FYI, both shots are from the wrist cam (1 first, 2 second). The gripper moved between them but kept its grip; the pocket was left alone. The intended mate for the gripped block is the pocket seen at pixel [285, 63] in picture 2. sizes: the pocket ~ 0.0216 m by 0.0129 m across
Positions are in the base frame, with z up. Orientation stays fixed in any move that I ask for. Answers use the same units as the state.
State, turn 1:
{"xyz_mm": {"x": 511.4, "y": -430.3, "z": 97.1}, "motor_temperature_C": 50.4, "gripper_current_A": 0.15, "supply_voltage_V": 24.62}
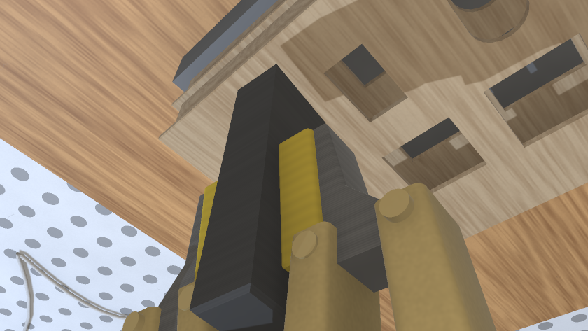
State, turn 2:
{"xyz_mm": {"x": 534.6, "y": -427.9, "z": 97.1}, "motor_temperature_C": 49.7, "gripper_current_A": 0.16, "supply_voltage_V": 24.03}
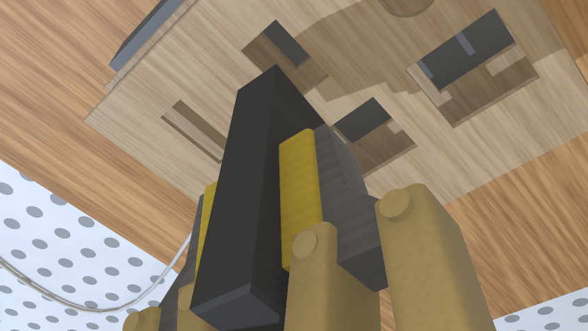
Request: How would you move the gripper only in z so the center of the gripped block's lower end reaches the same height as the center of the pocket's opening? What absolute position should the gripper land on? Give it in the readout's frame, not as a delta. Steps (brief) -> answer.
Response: Now at {"x": 534.6, "y": -427.9, "z": 97.1}
Move by {"x": 0.0, "y": 0.0, "z": -13.5}
x: 534.6 + 0.0 = 534.6
y: -427.9 + 0.0 = -427.9
z: 97.1 - 13.5 = 83.6
=> {"x": 534.6, "y": -427.9, "z": 83.6}
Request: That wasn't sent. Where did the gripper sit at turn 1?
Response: {"x": 511.4, "y": -430.3, "z": 97.1}
